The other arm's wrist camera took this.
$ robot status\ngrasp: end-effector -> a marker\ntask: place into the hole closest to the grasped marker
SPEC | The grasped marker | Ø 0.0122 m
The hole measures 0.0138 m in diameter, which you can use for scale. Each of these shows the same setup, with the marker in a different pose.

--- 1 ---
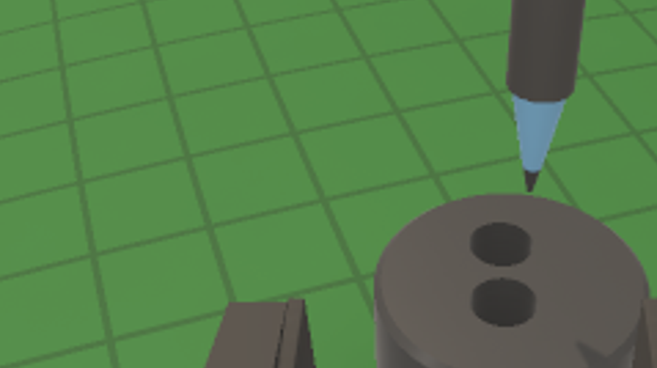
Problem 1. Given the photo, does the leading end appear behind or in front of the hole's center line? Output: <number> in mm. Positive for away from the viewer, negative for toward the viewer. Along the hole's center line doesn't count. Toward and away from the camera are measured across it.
+4.5
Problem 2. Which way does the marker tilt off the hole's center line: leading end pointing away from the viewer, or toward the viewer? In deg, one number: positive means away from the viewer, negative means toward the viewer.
0
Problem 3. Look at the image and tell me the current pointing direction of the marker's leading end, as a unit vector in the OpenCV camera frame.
[-0.04, 0.69, 0.73]
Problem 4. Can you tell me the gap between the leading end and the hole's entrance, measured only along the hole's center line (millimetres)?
26.2 mm

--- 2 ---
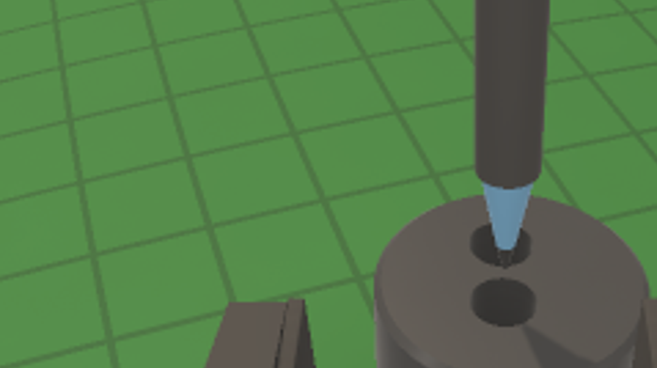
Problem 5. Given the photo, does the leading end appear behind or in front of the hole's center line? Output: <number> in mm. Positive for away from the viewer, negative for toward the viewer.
-0.5
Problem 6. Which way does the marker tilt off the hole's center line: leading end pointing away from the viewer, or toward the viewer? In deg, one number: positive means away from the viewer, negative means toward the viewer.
-1
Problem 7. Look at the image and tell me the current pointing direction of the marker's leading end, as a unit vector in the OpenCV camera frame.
[0.00, 0.70, 0.72]
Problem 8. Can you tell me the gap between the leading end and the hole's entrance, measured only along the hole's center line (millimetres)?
10.4 mm

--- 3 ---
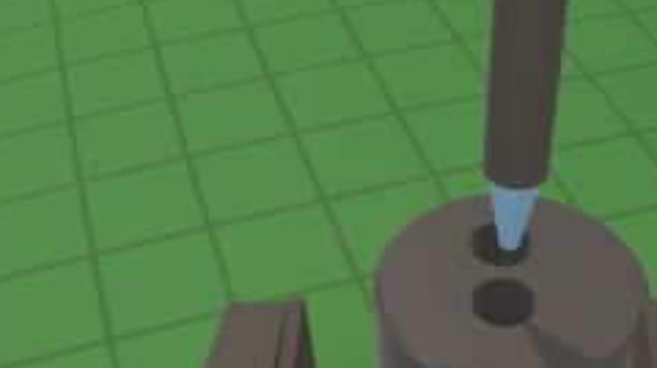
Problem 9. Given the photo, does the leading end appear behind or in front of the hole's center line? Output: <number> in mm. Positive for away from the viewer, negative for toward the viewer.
0.0
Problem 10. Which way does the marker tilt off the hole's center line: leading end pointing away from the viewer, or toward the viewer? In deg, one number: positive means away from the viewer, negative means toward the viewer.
0
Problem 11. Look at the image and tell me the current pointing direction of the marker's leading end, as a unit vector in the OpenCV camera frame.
[-0.04, 0.69, 0.73]
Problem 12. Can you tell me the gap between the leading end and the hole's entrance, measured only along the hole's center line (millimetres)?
10.1 mm

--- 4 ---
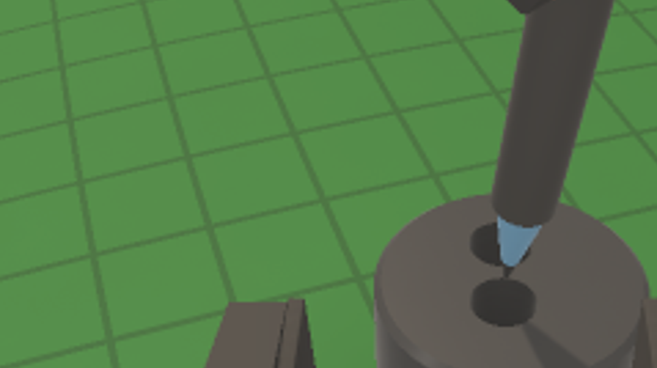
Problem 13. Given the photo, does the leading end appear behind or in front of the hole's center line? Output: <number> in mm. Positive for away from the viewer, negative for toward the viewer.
0.0
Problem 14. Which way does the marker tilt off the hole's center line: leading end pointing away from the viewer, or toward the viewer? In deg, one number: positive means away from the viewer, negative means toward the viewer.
+11
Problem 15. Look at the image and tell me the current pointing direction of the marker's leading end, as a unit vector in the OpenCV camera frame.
[-0.11, 0.52, 0.85]
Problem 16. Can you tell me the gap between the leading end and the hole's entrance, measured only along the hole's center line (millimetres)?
7.5 mm
